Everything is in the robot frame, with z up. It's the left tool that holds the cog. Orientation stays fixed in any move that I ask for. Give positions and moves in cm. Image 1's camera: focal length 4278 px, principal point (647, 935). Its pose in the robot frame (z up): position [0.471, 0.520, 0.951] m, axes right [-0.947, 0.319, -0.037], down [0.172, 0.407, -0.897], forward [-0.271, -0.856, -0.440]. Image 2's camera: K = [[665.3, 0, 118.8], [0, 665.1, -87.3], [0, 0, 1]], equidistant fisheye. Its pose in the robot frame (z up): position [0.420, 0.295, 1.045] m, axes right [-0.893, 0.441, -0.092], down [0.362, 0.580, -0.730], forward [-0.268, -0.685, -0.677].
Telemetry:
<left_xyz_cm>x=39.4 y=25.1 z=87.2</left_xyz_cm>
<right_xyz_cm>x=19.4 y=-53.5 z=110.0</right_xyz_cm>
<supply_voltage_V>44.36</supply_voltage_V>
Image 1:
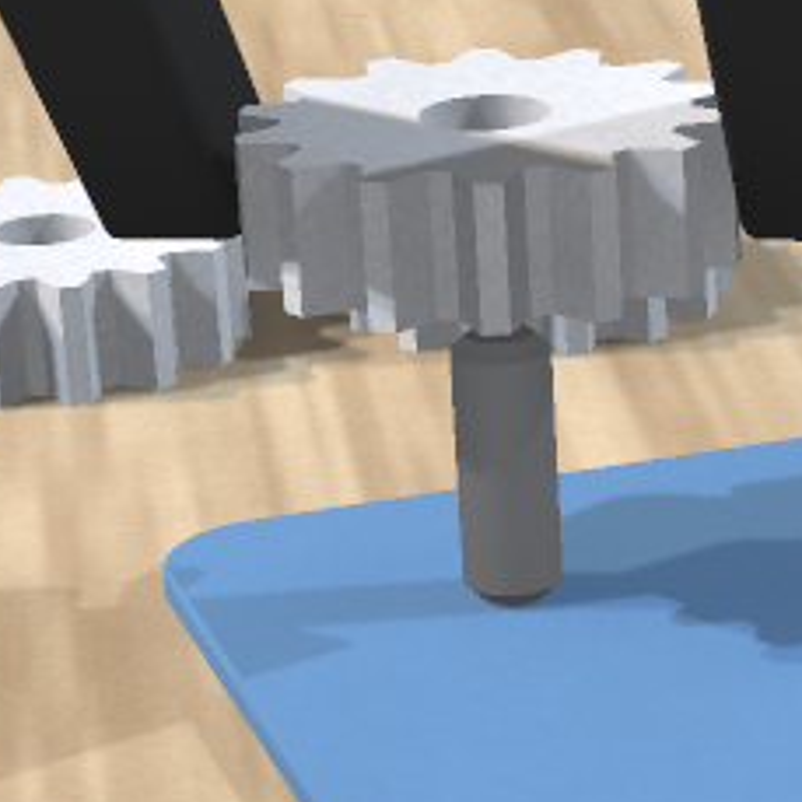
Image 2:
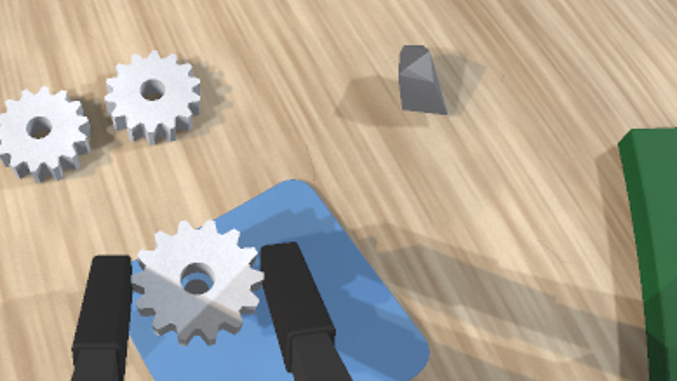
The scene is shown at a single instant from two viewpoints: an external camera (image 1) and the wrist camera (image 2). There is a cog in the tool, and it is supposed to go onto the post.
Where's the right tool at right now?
x=19.4 y=-53.5 z=110.0

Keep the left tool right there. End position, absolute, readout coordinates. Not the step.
x=39.4 y=25.1 z=87.2
